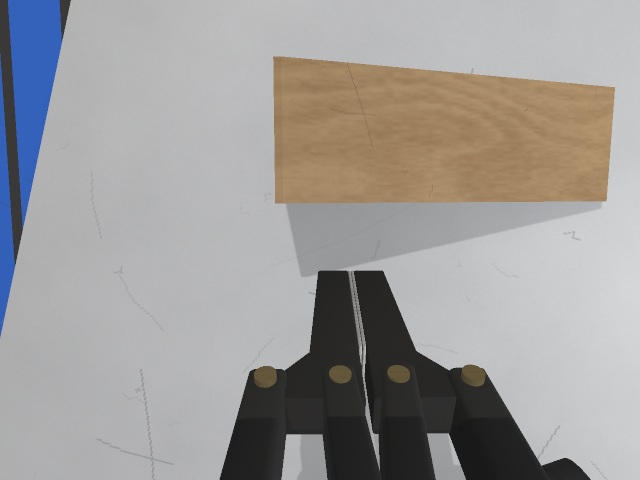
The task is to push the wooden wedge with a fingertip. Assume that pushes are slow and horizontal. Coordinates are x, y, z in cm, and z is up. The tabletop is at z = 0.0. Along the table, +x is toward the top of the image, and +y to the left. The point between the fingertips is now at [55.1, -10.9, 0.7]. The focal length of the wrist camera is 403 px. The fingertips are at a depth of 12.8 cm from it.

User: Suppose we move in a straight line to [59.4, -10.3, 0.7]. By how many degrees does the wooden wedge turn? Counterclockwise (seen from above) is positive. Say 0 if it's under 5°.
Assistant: -20
